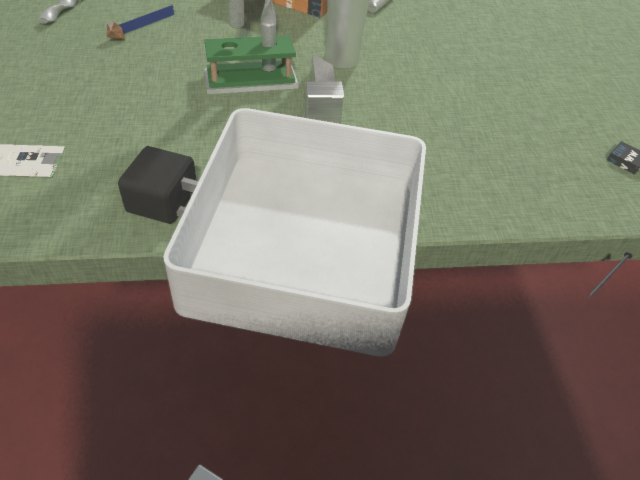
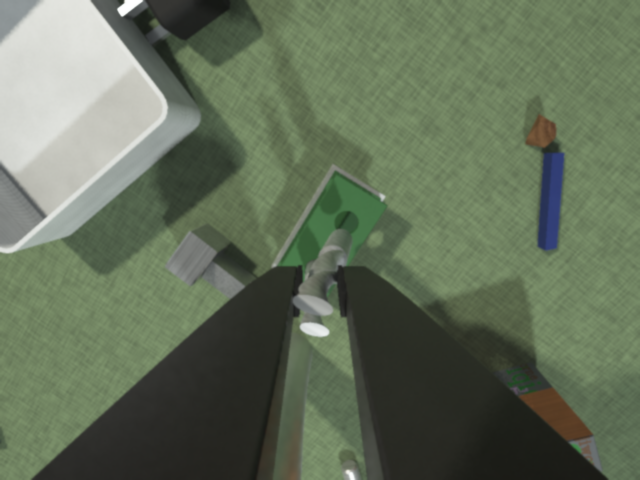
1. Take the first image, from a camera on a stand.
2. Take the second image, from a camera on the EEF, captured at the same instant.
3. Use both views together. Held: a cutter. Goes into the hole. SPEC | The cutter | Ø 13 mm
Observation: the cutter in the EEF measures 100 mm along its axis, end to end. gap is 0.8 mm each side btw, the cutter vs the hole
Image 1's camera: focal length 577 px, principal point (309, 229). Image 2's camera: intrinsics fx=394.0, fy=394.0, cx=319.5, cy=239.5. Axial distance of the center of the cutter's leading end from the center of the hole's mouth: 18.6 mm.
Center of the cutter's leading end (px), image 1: (236, 25)
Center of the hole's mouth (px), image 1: (229, 45)
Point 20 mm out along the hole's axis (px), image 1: (228, 23)
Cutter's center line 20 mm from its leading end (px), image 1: (235, 3)
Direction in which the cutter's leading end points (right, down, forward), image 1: [-0.08, 0.62, 0.78]
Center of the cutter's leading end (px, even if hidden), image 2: (341, 240)
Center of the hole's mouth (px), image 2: (346, 222)
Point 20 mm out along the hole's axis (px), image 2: (348, 231)
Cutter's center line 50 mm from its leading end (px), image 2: (330, 263)
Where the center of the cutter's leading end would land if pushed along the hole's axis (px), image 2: (339, 231)
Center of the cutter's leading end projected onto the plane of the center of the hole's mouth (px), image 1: (237, 45)
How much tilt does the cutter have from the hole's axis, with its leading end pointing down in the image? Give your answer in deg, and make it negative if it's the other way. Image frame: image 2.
4
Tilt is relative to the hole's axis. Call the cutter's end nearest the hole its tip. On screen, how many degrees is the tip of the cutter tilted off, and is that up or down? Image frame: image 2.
4°, down
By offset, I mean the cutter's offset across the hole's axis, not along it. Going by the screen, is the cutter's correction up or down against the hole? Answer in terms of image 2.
The correction is up on the screen.
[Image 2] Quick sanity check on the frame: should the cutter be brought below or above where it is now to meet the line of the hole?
Above
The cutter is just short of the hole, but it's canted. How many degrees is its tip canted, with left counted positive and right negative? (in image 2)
-8°
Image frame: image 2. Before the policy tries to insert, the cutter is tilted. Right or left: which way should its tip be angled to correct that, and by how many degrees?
Left, 8 degrees
